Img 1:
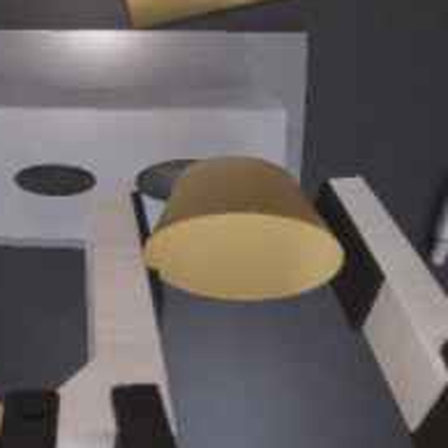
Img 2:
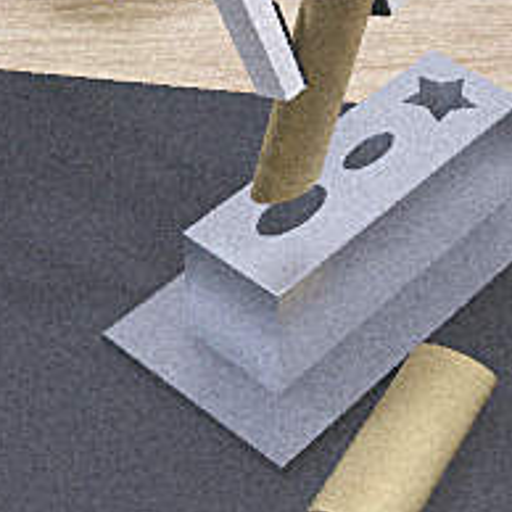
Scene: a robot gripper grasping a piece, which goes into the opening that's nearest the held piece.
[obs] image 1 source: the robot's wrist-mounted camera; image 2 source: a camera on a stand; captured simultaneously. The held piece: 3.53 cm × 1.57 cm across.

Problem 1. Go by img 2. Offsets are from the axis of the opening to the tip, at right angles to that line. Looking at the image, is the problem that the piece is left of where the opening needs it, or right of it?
It's left of it.

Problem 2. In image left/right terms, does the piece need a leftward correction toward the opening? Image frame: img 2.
No

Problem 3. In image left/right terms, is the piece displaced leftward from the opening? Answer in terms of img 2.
Yes

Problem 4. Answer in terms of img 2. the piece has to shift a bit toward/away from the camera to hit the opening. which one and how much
away, 13.4 mm

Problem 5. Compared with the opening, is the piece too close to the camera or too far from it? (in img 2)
Too close

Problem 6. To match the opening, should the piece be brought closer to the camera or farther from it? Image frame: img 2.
Farther

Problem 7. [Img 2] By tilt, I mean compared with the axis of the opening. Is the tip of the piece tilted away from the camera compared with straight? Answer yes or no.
no

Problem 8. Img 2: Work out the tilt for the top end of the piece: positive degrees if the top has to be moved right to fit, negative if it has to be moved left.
-12°
